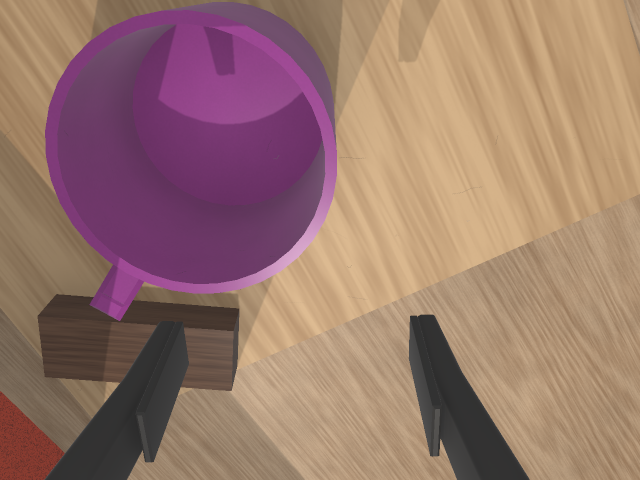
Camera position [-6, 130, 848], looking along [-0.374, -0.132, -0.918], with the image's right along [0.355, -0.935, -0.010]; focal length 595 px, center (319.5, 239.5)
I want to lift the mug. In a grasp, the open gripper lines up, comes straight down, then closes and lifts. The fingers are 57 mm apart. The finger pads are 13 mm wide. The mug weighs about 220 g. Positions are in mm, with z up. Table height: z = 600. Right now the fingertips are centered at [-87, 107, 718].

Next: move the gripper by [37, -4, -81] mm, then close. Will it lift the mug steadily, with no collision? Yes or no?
Yes

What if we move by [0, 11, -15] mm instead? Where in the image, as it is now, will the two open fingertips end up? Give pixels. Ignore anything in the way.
[159, 300] and [365, 295]

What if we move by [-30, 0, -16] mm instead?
[171, 391] and [361, 387]
